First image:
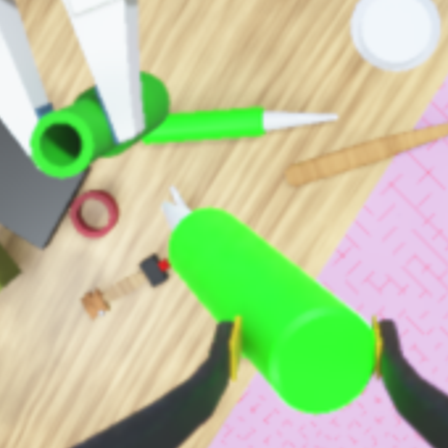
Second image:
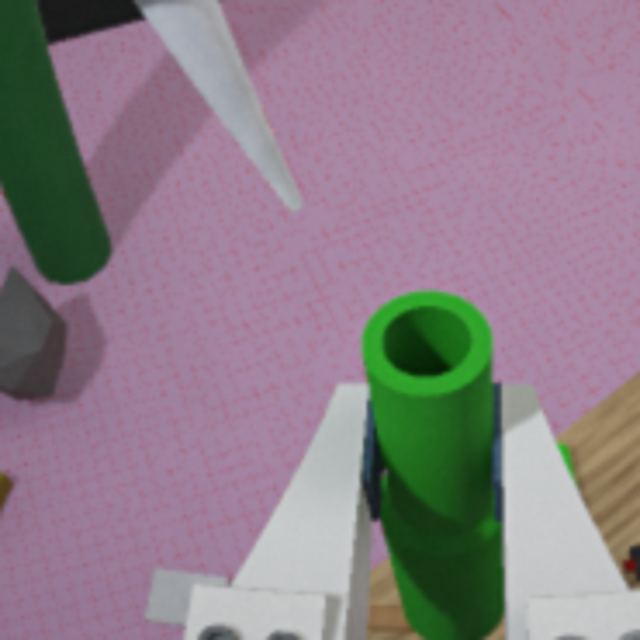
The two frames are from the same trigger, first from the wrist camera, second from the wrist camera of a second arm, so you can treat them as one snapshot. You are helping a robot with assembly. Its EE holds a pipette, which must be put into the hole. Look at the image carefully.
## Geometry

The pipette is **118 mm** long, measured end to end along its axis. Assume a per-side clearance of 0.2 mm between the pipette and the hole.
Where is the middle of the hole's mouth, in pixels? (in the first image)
(60, 144)

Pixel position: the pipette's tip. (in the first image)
(165, 206)

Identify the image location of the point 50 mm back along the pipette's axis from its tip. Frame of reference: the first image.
(214, 254)

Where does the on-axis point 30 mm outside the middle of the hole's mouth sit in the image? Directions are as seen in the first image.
(25, 163)

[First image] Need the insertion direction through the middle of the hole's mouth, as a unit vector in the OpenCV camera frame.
[0.02, -0.32, 0.95]

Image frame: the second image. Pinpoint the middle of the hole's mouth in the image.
(426, 340)

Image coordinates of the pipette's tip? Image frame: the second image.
(296, 206)

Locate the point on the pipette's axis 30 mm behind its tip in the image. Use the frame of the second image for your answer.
(200, 41)

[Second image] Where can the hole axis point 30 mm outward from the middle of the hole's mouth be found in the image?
(411, 177)

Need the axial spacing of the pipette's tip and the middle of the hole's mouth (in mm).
0.8 mm

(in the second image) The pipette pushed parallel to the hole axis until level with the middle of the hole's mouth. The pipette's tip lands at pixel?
(297, 209)

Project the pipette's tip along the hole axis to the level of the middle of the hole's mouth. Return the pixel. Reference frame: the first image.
(166, 205)

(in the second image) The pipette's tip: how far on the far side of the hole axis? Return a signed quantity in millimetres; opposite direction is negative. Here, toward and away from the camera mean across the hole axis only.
28.3

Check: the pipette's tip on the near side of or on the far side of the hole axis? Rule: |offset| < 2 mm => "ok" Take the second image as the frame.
Far side

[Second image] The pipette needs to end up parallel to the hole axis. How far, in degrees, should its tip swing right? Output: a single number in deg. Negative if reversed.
-18

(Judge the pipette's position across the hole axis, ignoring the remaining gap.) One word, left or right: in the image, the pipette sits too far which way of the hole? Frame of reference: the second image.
left

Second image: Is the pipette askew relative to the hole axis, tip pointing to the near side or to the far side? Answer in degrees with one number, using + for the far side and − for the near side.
-13

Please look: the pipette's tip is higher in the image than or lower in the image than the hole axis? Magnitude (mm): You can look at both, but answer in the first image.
Lower, 16.6 mm

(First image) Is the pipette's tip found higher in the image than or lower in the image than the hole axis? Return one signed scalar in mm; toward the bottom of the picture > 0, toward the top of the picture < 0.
16.6
